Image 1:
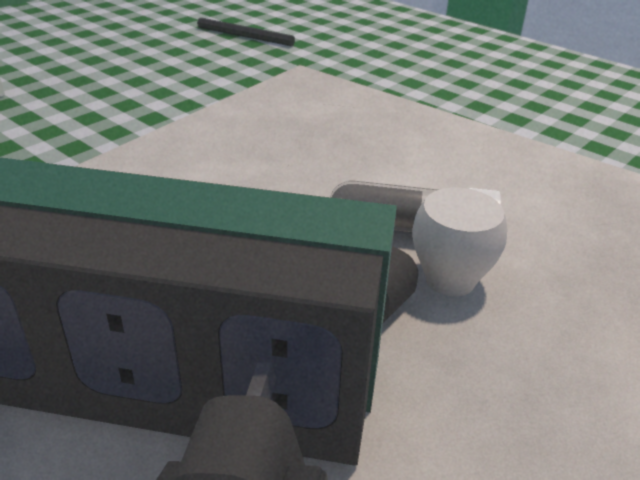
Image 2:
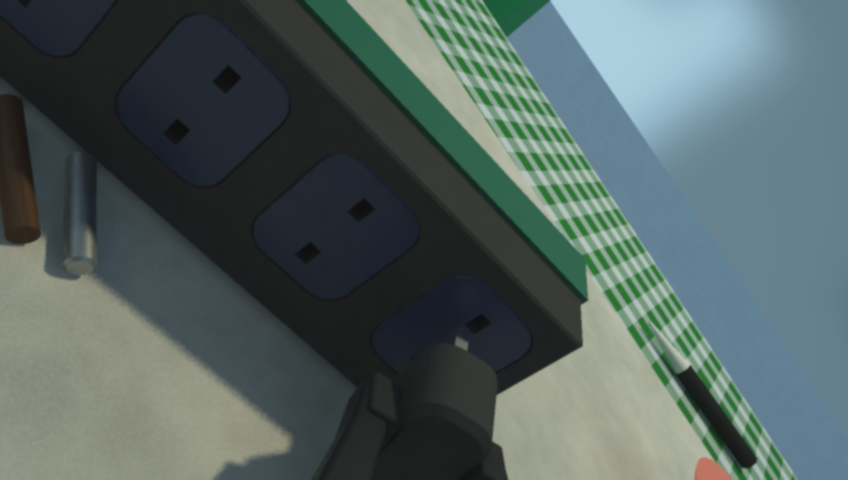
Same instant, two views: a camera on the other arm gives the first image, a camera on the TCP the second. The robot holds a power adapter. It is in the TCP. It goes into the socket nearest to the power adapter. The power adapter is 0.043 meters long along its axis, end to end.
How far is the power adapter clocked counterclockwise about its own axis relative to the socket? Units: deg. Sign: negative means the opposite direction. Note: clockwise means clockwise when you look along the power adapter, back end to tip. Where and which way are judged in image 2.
13

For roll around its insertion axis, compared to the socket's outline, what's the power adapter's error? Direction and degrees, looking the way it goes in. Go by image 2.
Counterclockwise 13°

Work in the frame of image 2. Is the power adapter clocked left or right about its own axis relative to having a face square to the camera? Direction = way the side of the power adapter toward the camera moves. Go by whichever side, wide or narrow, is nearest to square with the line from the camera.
right

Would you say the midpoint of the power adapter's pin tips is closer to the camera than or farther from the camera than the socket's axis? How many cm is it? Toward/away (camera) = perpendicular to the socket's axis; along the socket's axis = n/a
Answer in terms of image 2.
0.36 cm farther

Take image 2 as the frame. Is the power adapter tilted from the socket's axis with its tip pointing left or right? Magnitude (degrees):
0°

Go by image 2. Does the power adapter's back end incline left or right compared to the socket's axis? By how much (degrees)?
0°
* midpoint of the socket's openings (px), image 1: (279, 375)
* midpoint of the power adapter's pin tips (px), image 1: (276, 396)
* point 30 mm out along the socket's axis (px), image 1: (252, 465)
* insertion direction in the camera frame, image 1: [0.18, -0.58, 0.80]
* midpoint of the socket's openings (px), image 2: (449, 341)
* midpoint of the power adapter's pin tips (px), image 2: (436, 357)
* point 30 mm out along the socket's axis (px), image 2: (436, 414)
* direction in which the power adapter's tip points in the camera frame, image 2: [0.15, -0.52, 0.84]
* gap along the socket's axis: 0.37 cm
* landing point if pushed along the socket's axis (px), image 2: (438, 349)
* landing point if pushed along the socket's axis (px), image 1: (279, 386)

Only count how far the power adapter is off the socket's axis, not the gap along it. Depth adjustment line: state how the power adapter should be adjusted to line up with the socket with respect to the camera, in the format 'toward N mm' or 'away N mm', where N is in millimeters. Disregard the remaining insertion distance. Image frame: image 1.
toward 4.6 mm

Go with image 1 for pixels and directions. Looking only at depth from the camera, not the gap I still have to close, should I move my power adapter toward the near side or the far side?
Toward the near side.
